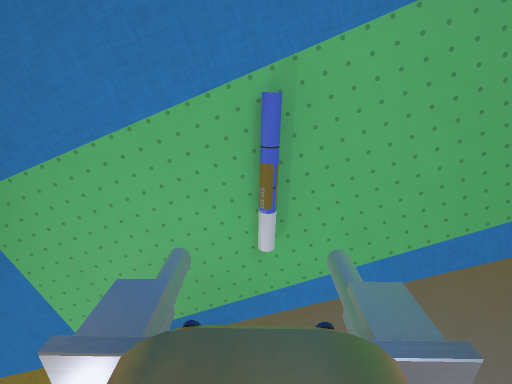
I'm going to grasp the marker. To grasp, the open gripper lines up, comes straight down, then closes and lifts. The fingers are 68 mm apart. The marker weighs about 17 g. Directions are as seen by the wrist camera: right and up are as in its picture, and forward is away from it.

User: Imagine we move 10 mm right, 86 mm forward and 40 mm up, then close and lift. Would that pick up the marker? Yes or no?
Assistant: No

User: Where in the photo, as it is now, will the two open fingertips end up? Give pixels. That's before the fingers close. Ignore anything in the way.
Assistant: [229, 183] and [309, 184]

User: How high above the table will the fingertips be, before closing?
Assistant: 14 mm

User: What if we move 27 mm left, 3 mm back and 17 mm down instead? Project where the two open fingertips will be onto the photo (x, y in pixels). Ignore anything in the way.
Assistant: [135, 293] and [273, 294]

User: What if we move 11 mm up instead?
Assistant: [191, 234] and [326, 236]

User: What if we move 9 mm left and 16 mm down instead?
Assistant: [174, 288] and [308, 289]

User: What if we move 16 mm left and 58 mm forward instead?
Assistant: [191, 236] and [282, 237]
